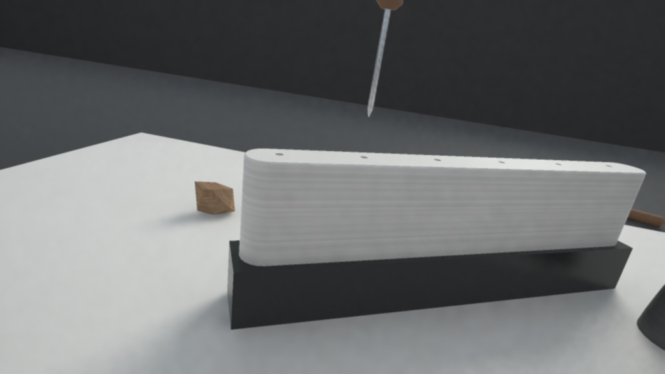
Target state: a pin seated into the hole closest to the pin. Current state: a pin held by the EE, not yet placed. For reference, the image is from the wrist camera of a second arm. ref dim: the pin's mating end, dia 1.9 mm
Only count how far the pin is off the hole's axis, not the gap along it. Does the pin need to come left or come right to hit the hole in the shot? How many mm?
Right, 1 mm
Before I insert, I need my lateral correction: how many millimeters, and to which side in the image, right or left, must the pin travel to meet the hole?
1 mm, right
